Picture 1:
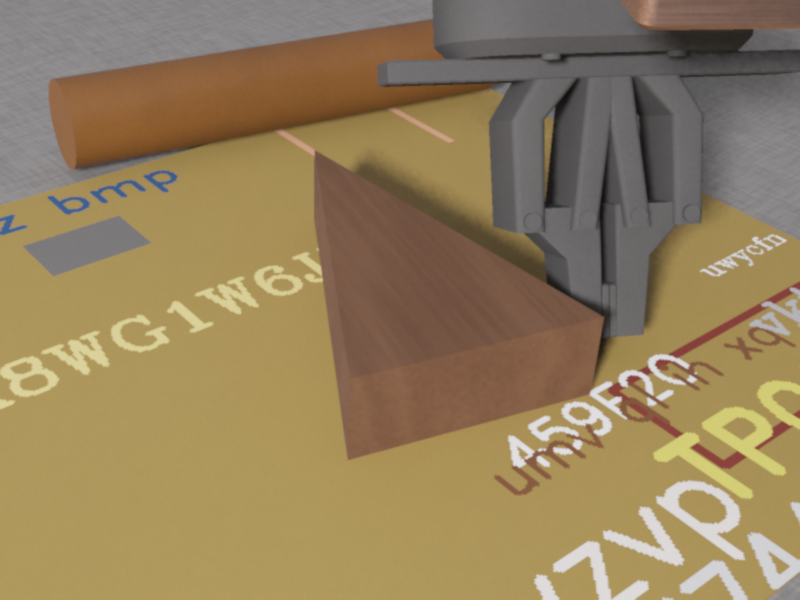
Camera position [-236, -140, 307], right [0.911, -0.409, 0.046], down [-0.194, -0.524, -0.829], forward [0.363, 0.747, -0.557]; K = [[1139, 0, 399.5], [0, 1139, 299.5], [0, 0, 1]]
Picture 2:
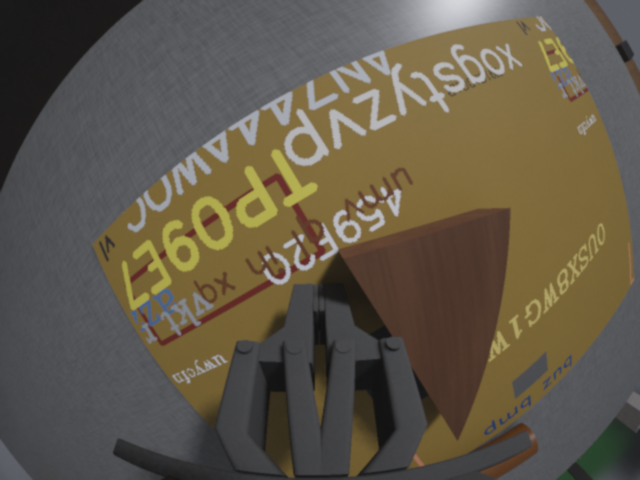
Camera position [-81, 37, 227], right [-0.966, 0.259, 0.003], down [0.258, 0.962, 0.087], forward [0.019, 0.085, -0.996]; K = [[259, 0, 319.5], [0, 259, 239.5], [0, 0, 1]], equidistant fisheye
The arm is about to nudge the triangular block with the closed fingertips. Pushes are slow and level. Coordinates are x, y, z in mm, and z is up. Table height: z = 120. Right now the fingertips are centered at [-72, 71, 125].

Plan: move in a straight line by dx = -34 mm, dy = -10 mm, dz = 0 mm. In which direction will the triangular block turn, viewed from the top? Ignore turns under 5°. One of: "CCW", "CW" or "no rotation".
CW

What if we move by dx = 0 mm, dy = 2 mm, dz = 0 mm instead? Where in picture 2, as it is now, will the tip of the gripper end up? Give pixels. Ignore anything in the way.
[320, 307]

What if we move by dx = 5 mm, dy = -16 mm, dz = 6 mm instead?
[294, 272]
